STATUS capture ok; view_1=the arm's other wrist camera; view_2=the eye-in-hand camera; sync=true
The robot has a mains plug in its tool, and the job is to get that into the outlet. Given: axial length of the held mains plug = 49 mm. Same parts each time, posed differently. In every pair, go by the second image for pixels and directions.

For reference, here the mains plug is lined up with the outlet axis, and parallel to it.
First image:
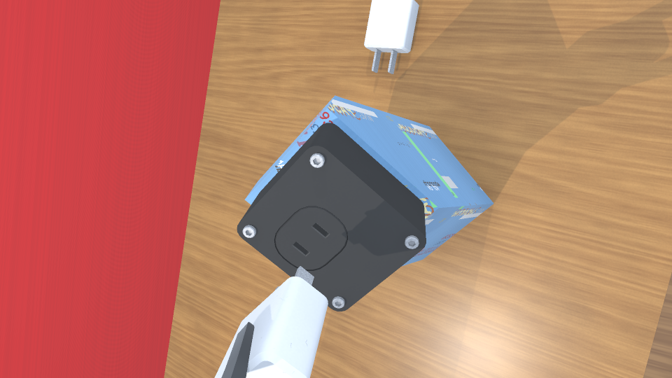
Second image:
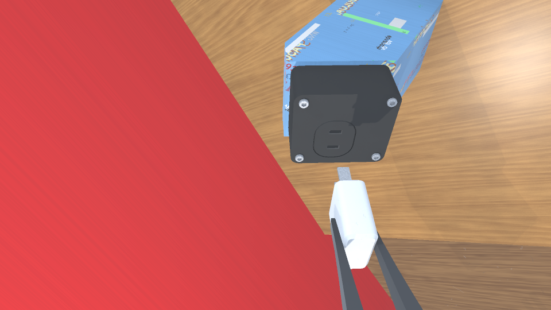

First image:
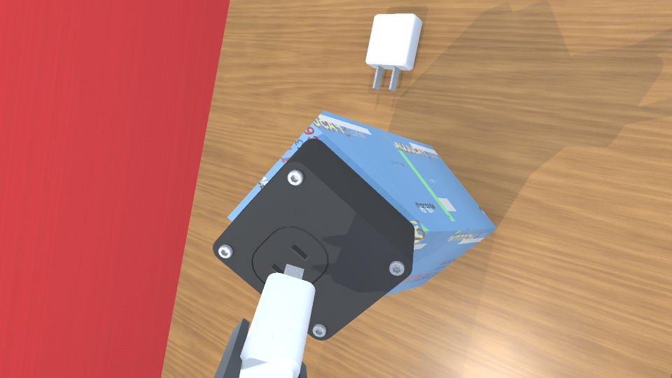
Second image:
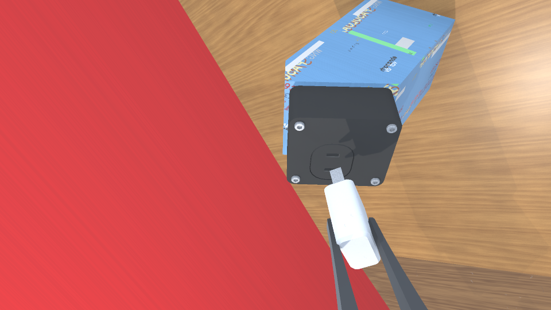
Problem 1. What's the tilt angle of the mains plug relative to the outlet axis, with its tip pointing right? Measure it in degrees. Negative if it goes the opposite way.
-6.9
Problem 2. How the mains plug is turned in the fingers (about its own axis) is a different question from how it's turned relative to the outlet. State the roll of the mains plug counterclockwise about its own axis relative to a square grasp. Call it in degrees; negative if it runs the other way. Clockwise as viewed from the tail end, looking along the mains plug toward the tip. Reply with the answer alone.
+23.5
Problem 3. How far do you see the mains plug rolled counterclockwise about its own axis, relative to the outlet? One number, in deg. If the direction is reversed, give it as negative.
+23.5
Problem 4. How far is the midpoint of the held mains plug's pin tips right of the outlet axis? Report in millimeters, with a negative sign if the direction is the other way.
+3.2
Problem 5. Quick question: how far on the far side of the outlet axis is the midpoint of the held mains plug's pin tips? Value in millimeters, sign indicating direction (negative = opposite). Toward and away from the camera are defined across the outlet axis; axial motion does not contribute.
-2.9
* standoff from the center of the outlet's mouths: 13.2 mm

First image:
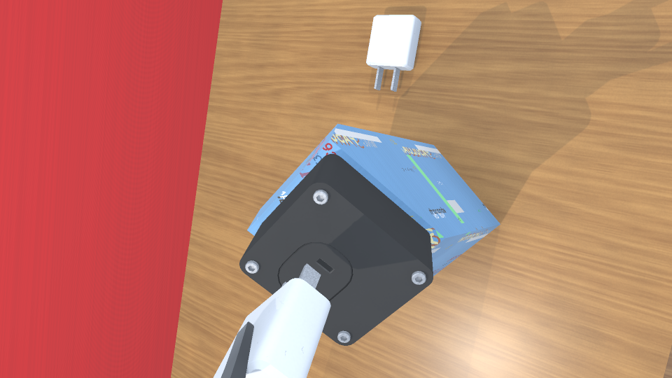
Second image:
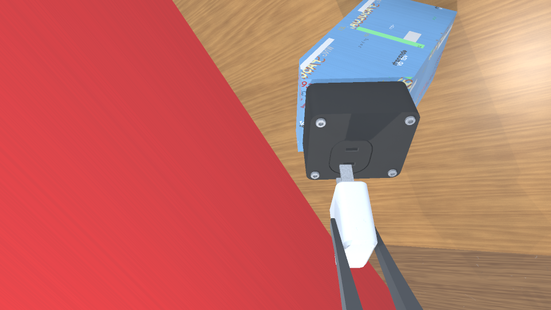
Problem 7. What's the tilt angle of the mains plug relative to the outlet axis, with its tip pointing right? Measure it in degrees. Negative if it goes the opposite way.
+2.8
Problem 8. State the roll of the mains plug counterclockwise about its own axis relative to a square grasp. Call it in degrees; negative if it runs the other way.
+0.1
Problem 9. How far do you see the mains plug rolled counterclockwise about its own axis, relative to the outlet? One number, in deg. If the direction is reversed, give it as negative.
-0.8
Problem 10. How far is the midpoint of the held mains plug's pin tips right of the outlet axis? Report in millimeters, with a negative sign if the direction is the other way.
-5.7
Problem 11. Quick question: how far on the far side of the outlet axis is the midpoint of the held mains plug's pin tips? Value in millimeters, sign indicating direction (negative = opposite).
-10.9
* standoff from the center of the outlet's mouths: 19.0 mm
